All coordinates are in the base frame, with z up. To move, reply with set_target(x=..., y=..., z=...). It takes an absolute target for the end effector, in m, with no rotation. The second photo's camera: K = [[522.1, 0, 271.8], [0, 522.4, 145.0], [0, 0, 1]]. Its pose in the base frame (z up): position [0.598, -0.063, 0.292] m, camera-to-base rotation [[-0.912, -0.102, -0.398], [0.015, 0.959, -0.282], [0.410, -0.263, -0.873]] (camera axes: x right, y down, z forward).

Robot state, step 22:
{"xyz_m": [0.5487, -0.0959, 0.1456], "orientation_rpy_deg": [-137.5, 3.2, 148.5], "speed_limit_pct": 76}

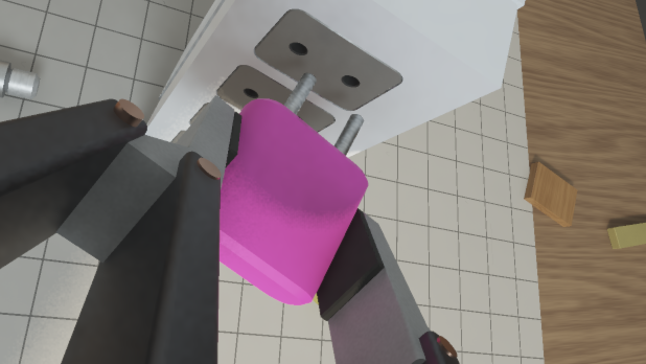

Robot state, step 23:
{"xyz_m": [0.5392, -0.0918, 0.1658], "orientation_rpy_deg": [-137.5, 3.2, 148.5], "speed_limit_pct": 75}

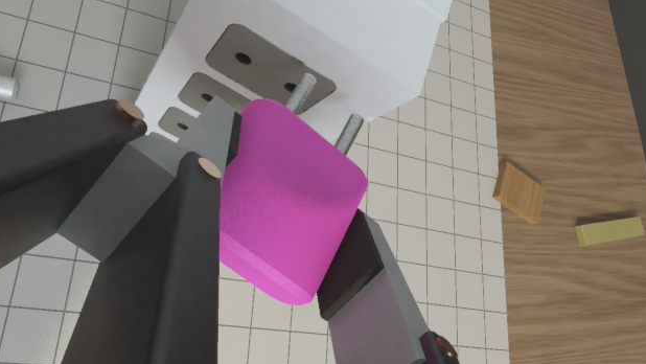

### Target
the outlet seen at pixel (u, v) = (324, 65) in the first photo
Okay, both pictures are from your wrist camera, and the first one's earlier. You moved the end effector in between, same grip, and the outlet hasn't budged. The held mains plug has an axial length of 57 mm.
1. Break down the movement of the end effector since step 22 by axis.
[-0.0095, 0.0041, 0.0202]
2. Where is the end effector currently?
[0.5392, -0.0918, 0.1658]
